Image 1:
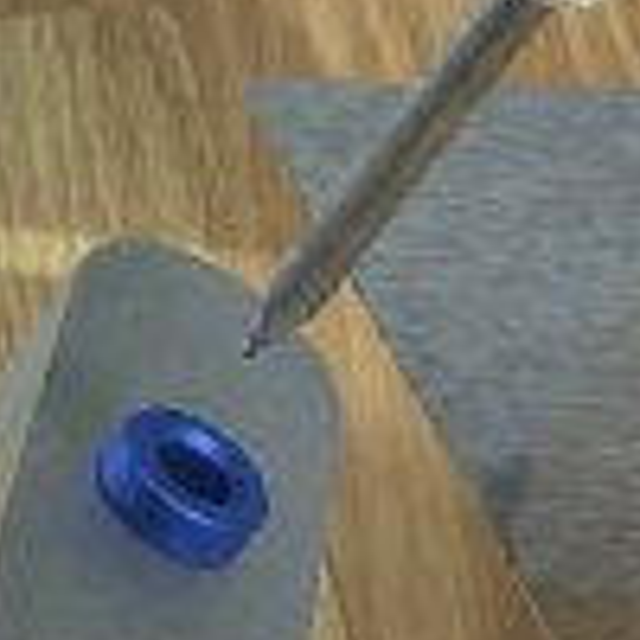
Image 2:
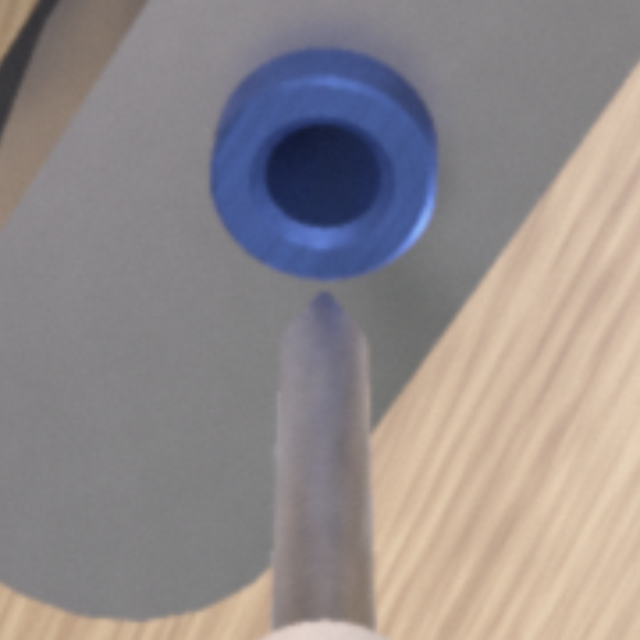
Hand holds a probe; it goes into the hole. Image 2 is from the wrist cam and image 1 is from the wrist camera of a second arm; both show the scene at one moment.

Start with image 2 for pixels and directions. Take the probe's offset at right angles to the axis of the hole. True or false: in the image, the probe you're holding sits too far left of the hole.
False

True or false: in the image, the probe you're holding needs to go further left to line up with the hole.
True

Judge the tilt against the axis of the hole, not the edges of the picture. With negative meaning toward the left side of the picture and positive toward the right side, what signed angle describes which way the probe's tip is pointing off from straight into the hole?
-3°

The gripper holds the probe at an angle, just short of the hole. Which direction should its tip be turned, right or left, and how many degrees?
Right, 3 degrees

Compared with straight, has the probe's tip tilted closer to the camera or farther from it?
Farther from the camera.

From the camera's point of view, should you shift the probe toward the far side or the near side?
The near side
